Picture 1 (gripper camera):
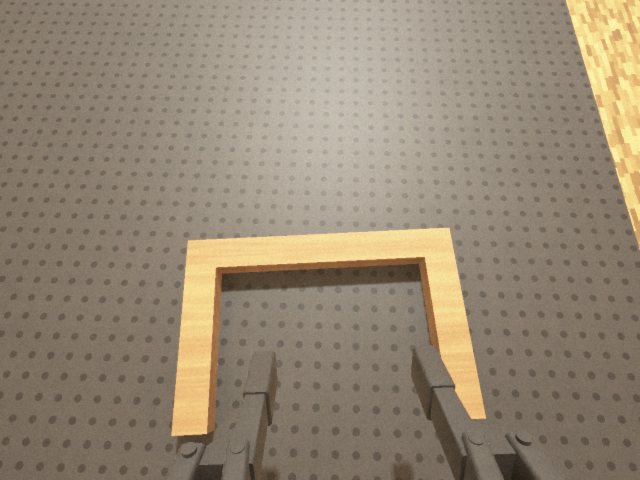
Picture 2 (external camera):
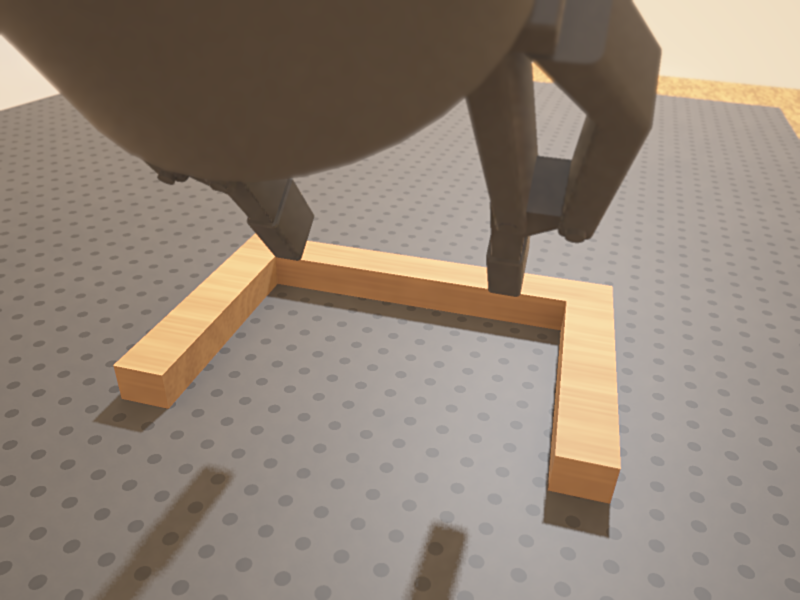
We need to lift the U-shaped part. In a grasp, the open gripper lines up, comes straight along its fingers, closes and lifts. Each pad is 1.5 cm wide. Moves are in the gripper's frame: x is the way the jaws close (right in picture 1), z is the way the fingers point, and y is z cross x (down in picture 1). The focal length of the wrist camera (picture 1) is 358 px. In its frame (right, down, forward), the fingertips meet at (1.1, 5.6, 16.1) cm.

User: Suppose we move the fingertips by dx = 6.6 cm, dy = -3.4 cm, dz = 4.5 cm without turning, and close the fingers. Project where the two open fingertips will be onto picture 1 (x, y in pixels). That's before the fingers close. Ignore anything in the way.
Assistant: (402, 253) and (515, 250)

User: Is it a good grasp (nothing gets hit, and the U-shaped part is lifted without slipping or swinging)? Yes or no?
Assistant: No
